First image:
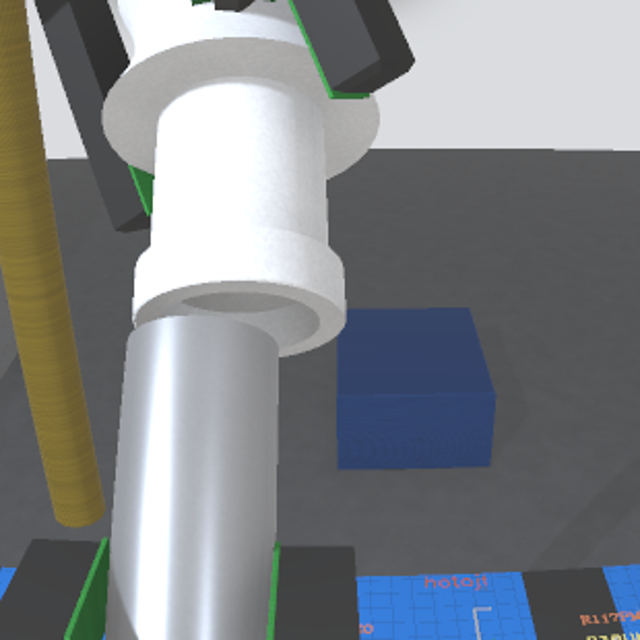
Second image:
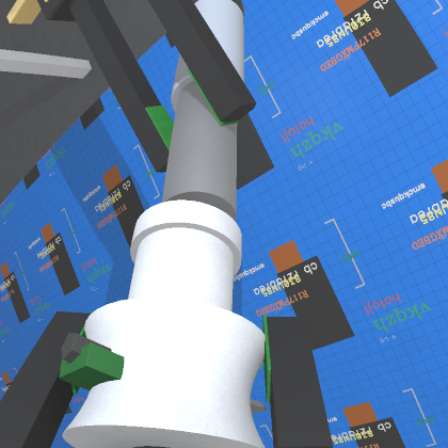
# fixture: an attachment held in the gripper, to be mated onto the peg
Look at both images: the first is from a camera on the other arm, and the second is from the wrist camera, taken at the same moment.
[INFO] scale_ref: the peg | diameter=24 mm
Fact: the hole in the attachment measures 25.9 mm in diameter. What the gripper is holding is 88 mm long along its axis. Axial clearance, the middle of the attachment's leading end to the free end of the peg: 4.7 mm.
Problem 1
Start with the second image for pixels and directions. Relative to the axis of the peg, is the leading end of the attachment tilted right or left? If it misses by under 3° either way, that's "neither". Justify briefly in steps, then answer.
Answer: Leading end at (188, 236)
50 mm back along its center line: (171, 386)
If it were straight, that would be at (177, 390)
The difference has a component of 5.9 px left
At about 3.86 px/mm, that's 5.9 / 3.86 = 1.5 mm
Its back end leans asin(1.5 / 50) = 2° that way, so its leading end points right
Answer: neither

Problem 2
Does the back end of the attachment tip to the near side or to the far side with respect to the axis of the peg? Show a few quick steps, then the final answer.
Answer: Leading end at (188, 236)
50 mm back along its center line: (171, 386)
If it were straight, that would be at (177, 390)
The difference has a component of 3.5 px to the near side
At about 1.05 px/mm, that's 3.5 / 1.05 = 3.3 mm
Its back end leans asin(3.3 / 50) = 4° that way, so its leading end points to the far side
Answer: near side

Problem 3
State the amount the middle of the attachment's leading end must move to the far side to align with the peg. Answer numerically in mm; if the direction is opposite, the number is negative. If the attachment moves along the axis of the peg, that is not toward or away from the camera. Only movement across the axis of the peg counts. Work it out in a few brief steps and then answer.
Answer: The second image: leading end at (188, 236), peg at (198, 216)
The first image: leading end at (239, 324), peg at (203, 349)
Let g be the gap along the axis, d the offset away from the second image's camera, and s the offset to the right in the second image
s ≈ -2.7 mm
In the second image it looks 6.6 mm out along the axis: 0.79 g + 0.61 d + 0.01 s = 6.6
In the first image it looks 4.2 mm out along the axis: 0.91 g - 0.2 d - 0.35 s = 4.2
Solving: g = 4.6 mm, d = 4.9 mm
Answer: -4.9
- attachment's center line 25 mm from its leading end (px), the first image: (240, 189)
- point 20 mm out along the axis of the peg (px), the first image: (210, 239)
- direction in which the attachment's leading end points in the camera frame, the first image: [0.03, 0.92, -0.39]
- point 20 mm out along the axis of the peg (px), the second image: (194, 270)
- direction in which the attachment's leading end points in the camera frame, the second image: [0.01, -0.71, 0.71]
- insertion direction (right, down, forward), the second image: [-0.01, -0.76, 0.65]
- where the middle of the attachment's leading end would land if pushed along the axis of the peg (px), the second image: (189, 225)
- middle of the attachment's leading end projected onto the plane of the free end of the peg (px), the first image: (238, 351)
